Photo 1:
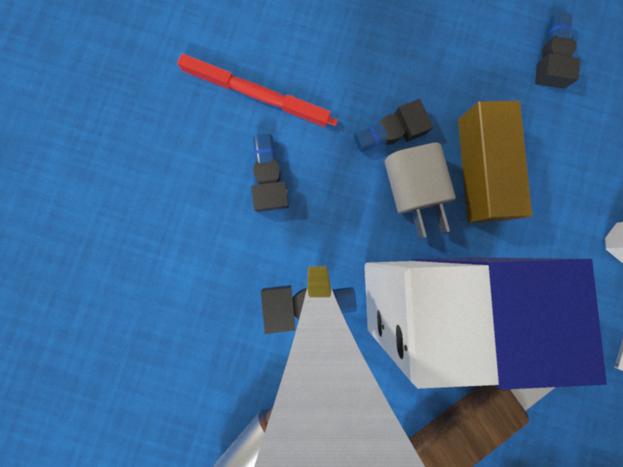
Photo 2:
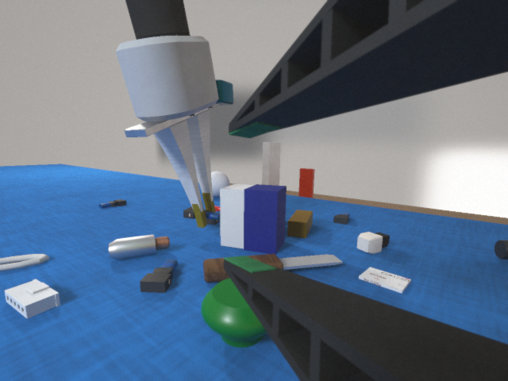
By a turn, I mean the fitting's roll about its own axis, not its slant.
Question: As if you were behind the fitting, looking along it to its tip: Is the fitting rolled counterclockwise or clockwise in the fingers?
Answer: counterclockwise
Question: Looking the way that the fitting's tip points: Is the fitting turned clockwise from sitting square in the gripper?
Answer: no
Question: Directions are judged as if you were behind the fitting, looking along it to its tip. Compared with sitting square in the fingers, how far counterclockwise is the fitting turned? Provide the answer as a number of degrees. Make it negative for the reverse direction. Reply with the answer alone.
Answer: 17
